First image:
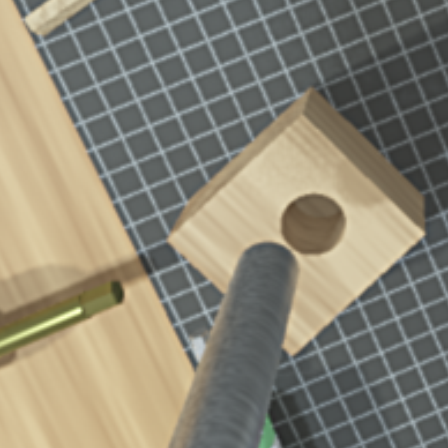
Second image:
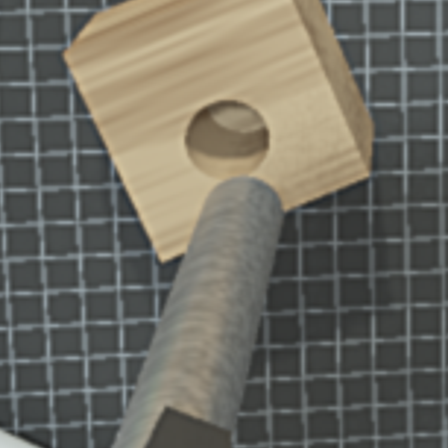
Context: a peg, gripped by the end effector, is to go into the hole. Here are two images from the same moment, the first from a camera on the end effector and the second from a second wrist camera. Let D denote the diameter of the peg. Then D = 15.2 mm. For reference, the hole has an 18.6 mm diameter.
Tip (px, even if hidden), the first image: (268, 268)
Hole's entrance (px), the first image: (313, 224)
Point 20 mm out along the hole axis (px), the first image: (305, 261)
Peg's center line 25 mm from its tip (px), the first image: (249, 330)
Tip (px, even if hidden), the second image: (244, 209)
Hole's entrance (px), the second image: (227, 140)
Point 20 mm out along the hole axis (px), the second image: (210, 186)
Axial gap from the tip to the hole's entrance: 36 mm
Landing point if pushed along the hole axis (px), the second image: (269, 123)
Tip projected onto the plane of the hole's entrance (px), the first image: (288, 200)

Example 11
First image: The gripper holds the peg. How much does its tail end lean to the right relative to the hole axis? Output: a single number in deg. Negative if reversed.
0.0

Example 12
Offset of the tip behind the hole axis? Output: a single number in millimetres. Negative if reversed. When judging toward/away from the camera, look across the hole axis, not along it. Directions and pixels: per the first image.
-5

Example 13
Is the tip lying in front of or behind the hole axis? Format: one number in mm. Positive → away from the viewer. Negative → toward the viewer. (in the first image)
-5

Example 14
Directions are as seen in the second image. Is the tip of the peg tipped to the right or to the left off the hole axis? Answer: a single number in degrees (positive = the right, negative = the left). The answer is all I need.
0.0
